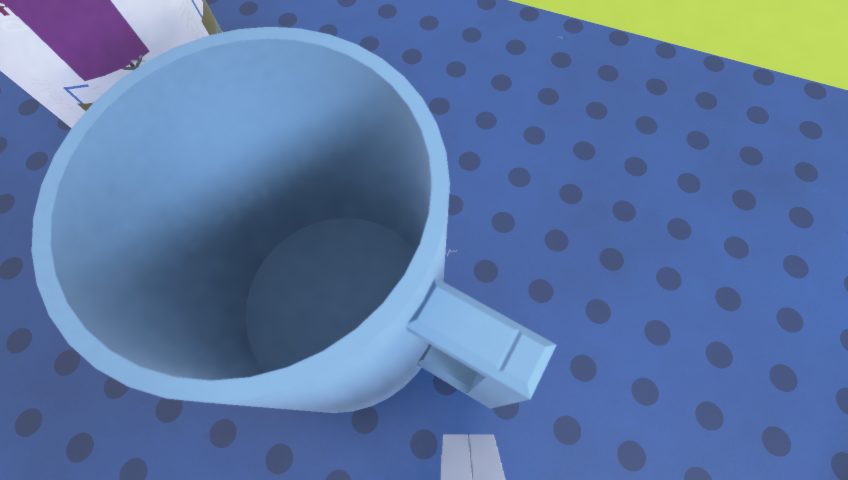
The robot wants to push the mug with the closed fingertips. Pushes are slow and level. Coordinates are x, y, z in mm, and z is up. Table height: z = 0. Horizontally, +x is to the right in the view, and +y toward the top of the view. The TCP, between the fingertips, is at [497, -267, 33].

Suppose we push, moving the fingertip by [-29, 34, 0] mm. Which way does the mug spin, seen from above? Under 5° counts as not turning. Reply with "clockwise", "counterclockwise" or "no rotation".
no rotation

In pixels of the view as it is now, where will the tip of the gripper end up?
[374, 333]

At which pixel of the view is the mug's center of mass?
[330, 282]

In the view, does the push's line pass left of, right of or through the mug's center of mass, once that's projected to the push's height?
Through it

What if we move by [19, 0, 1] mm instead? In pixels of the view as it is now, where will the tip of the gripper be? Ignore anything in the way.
[533, 446]
